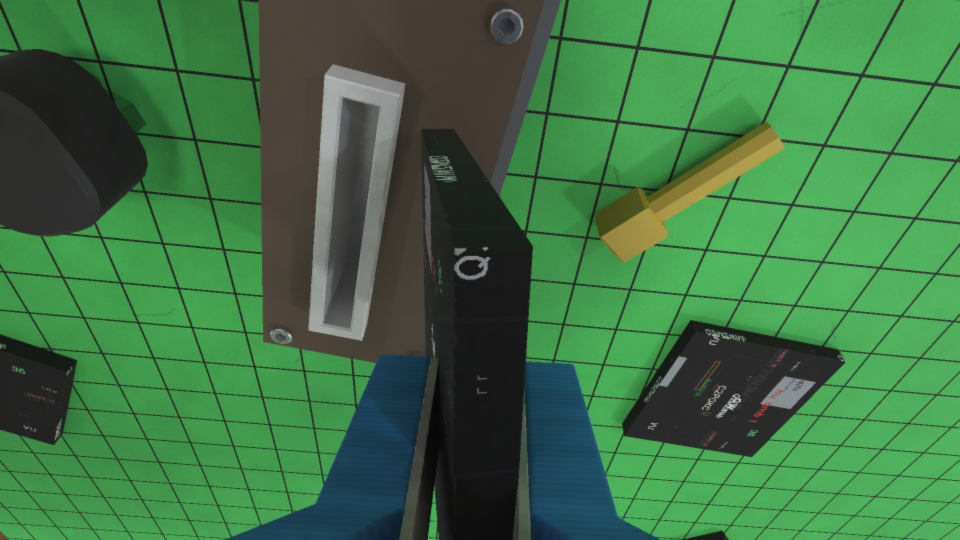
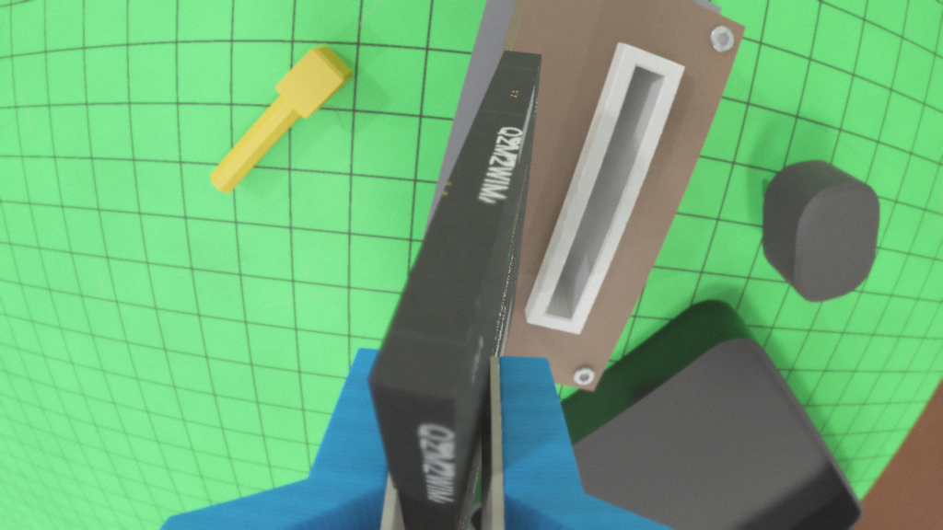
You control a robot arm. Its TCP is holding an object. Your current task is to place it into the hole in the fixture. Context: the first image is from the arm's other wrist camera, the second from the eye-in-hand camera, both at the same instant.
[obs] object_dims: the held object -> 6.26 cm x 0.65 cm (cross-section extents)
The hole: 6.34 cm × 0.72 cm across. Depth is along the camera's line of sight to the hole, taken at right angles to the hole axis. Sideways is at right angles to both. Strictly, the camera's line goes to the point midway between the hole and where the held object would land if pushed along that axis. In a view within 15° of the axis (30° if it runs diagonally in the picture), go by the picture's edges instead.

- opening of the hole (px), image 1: [346, 233]
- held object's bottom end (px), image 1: [438, 274]
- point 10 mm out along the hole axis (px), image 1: [335, 259]
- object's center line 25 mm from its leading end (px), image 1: [448, 329]
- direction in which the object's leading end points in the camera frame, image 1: [-0.17, -0.38, 0.91]
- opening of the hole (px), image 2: [604, 203]
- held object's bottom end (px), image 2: [511, 197]
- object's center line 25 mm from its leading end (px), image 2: [490, 282]
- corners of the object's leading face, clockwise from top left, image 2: [504, 49], [542, 54], [514, 304], [488, 300]
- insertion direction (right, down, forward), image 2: [0.01, -0.45, 0.89]
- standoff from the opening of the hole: 9 mm
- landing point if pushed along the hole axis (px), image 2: [508, 183]
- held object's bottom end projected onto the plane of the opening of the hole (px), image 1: [443, 249]

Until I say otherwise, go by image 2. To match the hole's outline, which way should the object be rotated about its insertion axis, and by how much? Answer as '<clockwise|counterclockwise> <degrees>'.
clockwise 12

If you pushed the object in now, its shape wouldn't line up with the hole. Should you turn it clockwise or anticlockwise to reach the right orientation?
Turn it clockwise.

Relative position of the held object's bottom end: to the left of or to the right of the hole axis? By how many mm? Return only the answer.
18 mm left

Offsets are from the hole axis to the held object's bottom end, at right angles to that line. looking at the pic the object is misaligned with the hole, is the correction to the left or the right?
to the right

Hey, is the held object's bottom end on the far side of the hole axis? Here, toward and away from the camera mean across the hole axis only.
no

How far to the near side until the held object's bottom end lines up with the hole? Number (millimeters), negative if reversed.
-13

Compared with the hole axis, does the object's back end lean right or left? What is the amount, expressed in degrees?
17° left

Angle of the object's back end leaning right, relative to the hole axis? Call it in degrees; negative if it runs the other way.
-17

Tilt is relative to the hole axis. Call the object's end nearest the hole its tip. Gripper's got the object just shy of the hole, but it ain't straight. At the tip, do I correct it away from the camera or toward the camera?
Away

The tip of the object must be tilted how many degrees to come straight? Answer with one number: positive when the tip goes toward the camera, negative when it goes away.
-10°
